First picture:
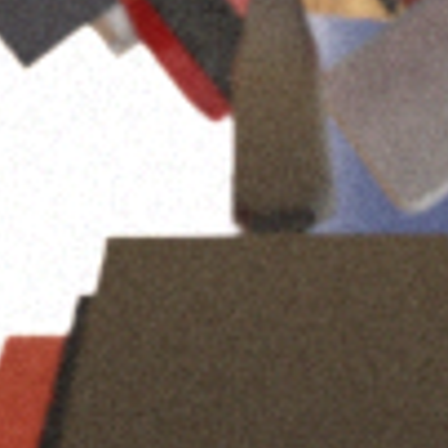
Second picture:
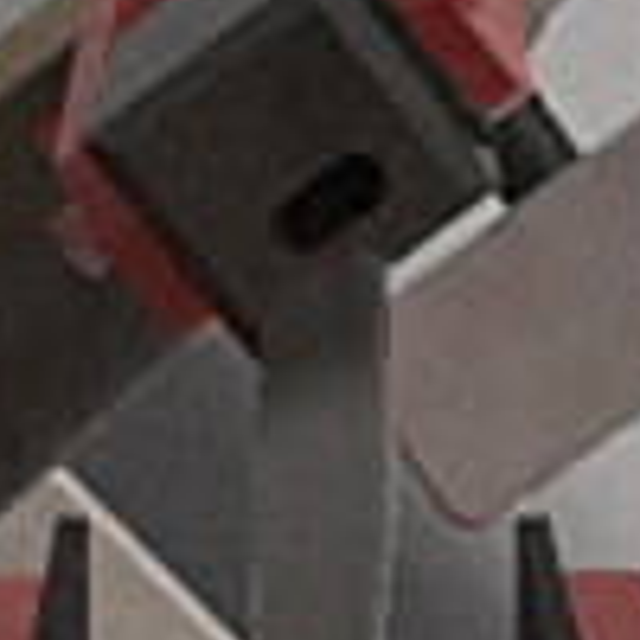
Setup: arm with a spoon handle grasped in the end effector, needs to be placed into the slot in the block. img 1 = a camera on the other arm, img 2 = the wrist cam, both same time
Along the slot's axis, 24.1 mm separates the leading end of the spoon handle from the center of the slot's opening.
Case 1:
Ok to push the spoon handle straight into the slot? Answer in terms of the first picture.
Not yet. Roll the spoon handle 9.4° anticlockwise, as seen from its back end. Then slide it straight in.
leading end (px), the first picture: (283, 223)
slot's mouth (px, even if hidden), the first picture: (289, 324)
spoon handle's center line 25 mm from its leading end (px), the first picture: (280, 141)
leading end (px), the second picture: (327, 279)
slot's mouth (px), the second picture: (329, 204)
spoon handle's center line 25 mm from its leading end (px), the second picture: (325, 369)
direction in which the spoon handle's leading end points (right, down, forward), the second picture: [0.01, -0.28, 0.96]
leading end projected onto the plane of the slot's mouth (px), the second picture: (328, 207)
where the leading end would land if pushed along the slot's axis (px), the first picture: (286, 322)
